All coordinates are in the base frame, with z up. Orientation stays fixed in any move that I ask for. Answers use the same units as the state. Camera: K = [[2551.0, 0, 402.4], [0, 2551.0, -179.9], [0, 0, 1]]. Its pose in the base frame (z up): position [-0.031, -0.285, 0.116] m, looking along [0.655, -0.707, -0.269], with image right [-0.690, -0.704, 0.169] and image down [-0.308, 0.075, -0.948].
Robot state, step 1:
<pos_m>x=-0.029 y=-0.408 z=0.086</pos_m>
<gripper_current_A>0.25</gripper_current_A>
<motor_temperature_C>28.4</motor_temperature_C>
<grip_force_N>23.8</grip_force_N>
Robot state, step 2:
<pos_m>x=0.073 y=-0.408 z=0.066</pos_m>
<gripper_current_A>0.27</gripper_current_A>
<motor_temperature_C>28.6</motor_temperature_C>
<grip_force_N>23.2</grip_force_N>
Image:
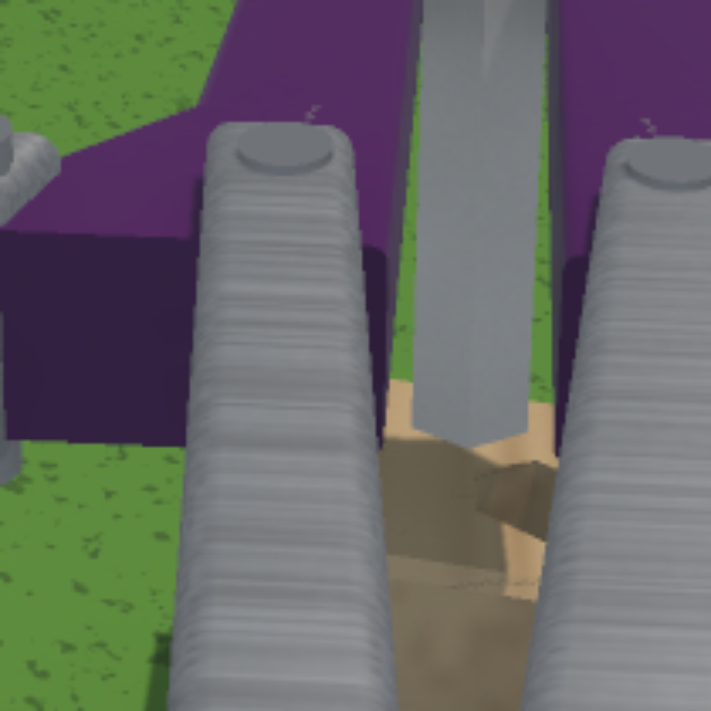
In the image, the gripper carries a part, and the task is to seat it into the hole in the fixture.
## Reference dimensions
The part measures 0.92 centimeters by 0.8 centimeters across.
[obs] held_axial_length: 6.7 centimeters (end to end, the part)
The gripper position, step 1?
x=-0.029 y=-0.408 z=0.086

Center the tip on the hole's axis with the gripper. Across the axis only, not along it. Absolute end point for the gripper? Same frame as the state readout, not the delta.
x=0.068 y=-0.411 z=0.066
